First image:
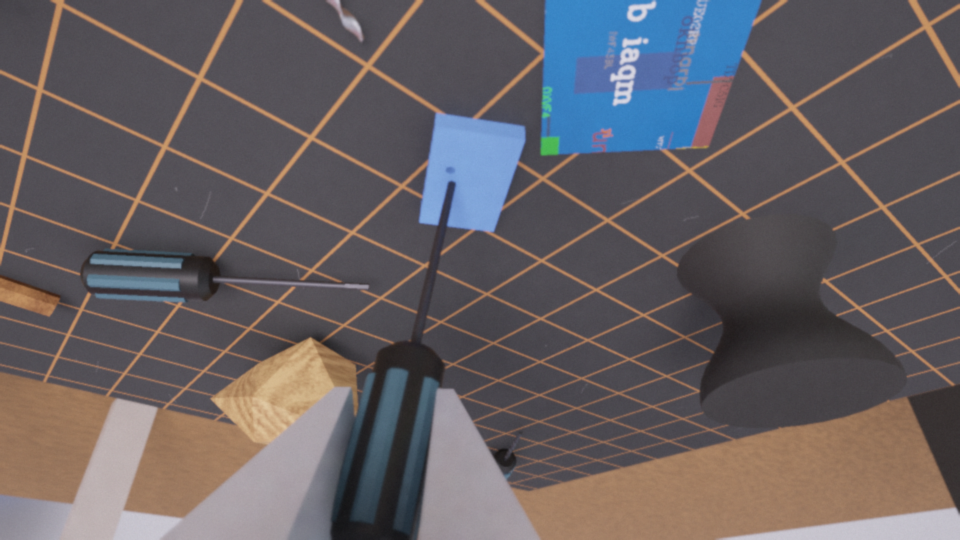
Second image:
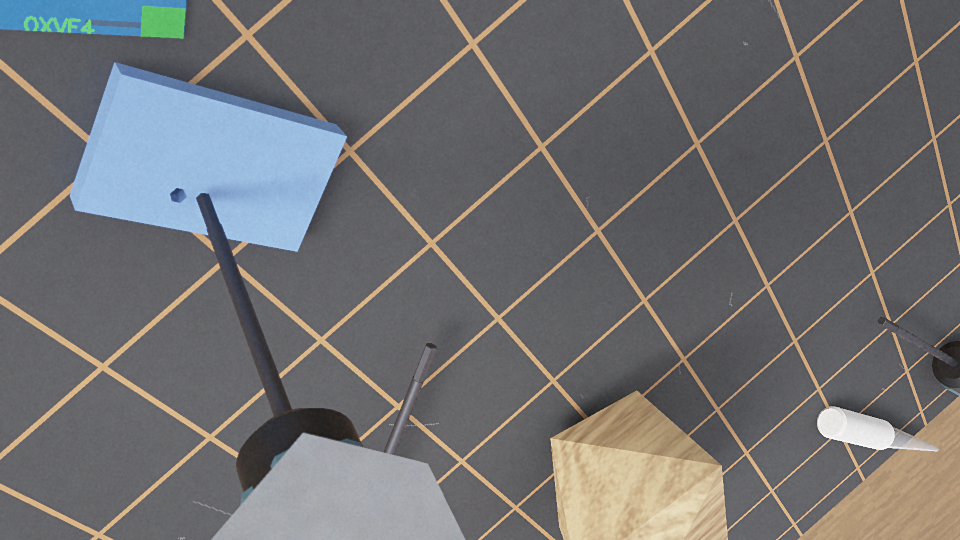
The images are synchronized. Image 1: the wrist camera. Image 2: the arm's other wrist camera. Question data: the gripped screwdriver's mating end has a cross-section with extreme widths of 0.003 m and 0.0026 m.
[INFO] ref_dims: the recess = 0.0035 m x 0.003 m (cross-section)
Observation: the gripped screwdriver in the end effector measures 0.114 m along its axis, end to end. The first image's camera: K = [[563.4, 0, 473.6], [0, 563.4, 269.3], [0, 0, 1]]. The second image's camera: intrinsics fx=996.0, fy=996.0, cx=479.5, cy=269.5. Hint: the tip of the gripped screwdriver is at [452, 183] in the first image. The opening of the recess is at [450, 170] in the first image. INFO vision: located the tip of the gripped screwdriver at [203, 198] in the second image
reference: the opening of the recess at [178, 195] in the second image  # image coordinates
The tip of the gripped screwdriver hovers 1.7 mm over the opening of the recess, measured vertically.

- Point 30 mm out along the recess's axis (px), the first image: [446, 243]
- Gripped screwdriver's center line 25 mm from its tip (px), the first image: [438, 240]
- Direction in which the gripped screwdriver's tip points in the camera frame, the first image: [0.14, -0.80, 0.58]
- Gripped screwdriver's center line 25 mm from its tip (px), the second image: [232, 278]
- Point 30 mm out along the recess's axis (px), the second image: [221, 275]
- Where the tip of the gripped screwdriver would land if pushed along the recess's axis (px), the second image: [201, 194]
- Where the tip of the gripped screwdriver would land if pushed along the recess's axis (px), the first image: [452, 179]
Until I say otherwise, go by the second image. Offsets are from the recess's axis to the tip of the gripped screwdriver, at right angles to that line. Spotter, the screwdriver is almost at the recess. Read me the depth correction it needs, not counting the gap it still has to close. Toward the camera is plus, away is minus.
+2.0 mm
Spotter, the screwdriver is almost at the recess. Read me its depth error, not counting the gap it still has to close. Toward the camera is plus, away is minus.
-2.0 mm
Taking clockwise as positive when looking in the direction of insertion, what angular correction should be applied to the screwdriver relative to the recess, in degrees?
10°
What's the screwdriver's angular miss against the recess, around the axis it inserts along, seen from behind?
10 degrees counterclockwise
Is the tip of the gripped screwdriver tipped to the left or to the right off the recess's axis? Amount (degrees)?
6 deg right
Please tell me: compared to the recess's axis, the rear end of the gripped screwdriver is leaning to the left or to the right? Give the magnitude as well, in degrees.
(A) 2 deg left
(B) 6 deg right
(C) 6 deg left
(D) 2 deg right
C
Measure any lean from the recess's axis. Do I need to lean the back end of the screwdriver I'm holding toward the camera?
Yes.
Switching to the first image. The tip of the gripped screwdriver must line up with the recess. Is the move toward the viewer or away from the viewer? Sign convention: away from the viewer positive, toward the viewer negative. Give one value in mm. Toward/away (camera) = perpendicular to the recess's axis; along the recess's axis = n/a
-4.3
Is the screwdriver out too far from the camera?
Yes
